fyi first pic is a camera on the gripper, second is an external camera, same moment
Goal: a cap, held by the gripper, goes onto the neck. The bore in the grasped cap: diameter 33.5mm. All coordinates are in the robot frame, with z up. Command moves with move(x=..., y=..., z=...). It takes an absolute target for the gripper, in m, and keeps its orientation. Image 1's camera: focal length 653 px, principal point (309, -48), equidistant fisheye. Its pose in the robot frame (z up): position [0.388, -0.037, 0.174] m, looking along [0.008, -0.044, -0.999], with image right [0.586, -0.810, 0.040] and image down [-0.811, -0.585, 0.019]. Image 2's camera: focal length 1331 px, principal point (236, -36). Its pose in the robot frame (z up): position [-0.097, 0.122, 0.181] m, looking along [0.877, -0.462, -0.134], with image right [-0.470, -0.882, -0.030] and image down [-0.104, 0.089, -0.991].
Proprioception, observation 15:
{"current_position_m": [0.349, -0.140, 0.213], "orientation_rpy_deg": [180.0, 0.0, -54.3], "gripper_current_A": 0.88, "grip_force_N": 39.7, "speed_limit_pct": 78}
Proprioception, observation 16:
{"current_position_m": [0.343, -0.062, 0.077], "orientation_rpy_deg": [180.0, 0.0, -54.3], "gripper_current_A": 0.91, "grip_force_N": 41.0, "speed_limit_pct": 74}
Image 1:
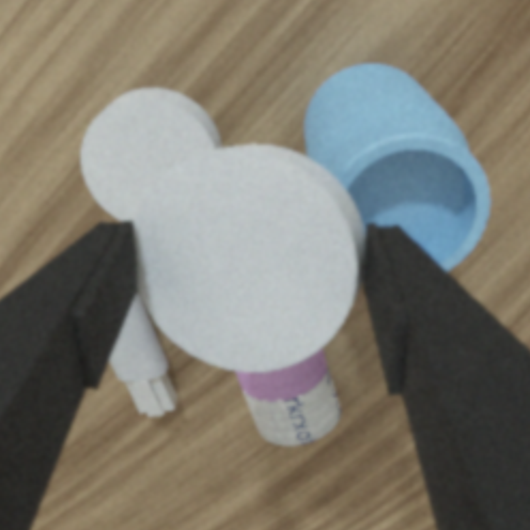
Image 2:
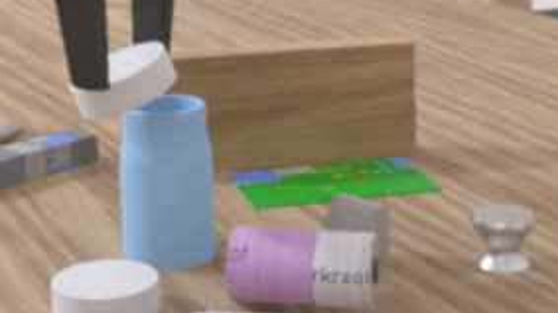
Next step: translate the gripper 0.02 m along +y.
move(x=0.343, y=-0.042, z=0.077)

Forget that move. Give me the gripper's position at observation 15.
[0.349, -0.140, 0.213]
